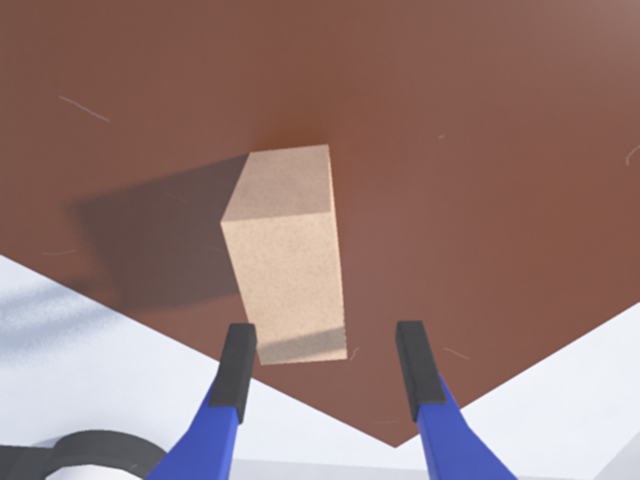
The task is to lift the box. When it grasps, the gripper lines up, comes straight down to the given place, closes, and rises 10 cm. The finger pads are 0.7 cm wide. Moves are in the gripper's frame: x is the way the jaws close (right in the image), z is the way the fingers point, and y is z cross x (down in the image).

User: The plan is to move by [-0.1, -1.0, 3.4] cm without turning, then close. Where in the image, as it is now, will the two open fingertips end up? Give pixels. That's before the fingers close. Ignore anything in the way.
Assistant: [263, 251] and [381, 249]

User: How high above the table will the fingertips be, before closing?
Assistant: 2.6 cm

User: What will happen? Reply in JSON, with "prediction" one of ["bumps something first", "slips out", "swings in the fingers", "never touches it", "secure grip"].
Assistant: {"prediction": "bumps something first"}

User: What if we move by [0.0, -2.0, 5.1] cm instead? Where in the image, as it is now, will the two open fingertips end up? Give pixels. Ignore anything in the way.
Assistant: [268, 209] and [379, 207]

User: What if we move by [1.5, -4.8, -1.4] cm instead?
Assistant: [288, 233] and [484, 229]

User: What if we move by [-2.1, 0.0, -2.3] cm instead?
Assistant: [173, 392] and [335, 390]
